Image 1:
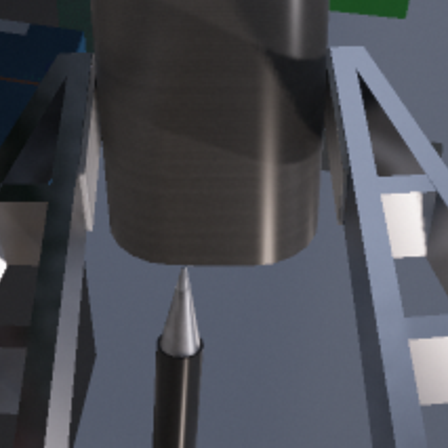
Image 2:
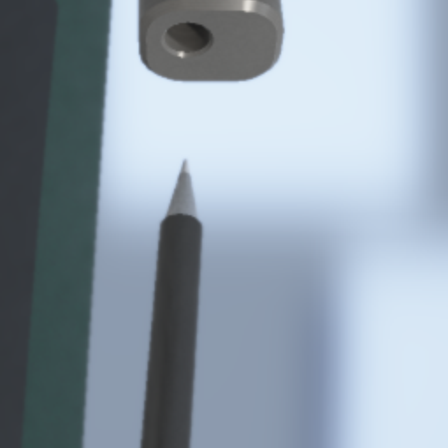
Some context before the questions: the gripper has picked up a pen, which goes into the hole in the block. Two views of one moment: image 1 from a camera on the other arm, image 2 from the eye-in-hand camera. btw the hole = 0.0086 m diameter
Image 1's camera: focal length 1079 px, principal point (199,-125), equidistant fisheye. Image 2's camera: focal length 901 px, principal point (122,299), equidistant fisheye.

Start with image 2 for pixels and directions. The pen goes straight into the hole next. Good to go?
No. Swing the pen's back end 4 degrees right and 8 degrees farther from the camera, pivoting on its leading end. Shift the pen 0.8 mm right and 11.2 mm closer to the camera. Then slide it straight in.
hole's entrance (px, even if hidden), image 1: (179,222)
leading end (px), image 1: (184,267)
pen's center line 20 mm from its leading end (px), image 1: (179,362)
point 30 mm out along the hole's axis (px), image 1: (186,365)
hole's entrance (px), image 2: (187,40)
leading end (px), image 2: (185,160)
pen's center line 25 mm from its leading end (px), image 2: (178,270)
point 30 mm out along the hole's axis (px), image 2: (190,173)
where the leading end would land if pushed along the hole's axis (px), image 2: (183,78)
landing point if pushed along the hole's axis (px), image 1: (180,170)
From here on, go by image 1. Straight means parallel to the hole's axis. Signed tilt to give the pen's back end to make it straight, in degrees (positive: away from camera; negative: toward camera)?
+8°
